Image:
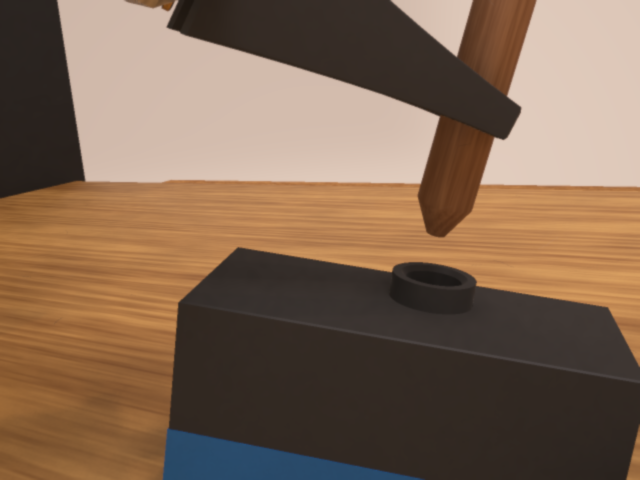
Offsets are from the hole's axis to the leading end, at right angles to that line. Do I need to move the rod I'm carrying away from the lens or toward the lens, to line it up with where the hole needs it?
I need to move it away from the lens.
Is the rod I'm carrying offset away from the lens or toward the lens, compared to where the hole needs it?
It's offset toward the lens.
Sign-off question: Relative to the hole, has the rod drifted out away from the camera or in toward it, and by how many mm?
In toward the camera, 4 mm
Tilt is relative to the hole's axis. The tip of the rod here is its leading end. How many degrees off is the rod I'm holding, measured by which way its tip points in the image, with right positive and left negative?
-7°
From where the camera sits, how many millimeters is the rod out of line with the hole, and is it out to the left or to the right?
1 mm, to the left
